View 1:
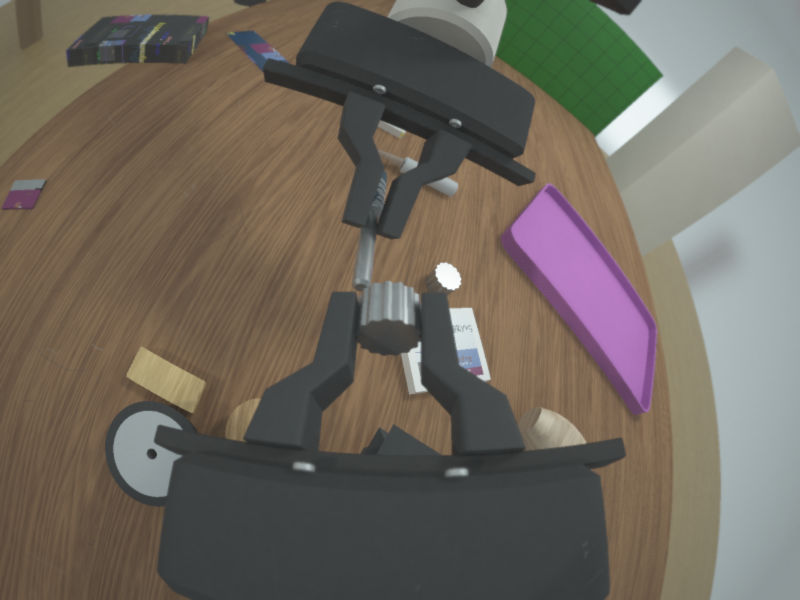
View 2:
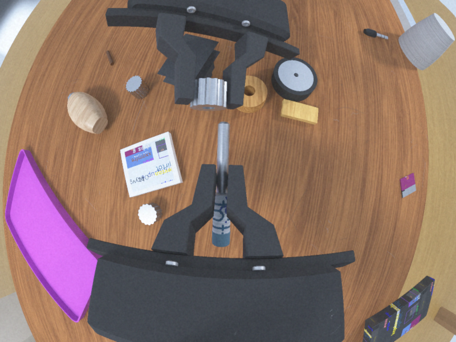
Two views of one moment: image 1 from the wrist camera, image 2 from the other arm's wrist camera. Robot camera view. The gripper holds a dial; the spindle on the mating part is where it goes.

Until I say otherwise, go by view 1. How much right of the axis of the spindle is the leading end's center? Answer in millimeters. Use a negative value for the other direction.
9.8
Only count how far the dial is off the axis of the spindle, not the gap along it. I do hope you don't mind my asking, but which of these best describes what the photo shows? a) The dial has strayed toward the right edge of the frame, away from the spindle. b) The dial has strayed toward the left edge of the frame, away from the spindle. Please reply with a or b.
a
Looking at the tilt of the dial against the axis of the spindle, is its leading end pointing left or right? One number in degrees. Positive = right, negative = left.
-0.9
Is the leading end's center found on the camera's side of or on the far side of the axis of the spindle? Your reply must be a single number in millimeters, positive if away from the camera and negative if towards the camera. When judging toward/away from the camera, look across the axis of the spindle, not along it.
-2.4
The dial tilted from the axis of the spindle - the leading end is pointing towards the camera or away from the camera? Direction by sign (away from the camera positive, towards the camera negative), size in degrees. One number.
2.2
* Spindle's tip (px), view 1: (360, 287)
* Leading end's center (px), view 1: (389, 302)
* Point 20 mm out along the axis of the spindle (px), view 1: (355, 337)
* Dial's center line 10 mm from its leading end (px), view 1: (388, 327)
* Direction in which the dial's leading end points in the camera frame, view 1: [0.00, -0.76, 0.64]
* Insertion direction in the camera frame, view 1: [0.02, -0.79, 0.62]
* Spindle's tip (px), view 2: (224, 122)
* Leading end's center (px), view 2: (208, 107)
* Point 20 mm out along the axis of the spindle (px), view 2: (225, 89)
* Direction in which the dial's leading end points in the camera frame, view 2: [-0.03, 0.99, 0.14]
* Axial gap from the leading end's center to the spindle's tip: 7.1 mm
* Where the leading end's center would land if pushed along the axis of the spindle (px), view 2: (207, 120)
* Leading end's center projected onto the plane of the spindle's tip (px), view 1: (390, 285)
